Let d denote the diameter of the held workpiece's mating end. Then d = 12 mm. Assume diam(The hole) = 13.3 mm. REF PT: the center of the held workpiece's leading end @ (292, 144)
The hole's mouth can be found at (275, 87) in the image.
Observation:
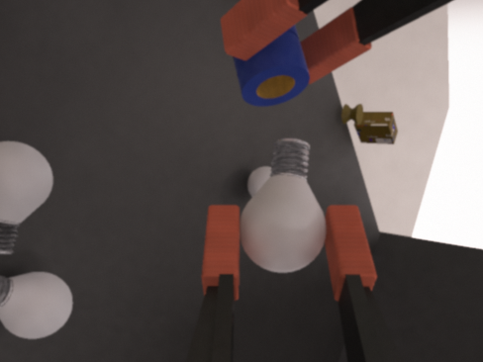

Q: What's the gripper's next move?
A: Swing the held workpiece's rear end 20° to the right, pivoting on its leading end. Move the held workpiece 1.8 mm away from the viewer. Then slide it straight in.
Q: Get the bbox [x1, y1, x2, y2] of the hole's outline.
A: [256, 75, 294, 98]
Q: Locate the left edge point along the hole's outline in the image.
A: (256, 93)
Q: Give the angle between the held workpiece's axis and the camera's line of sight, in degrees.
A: 69°
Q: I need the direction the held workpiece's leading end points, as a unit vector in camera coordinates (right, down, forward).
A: [0.13, -0.98, 0.16]
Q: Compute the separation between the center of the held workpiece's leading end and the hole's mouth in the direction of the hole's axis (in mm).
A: 22.3 mm
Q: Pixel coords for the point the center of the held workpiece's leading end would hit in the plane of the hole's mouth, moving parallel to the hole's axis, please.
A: (276, 84)
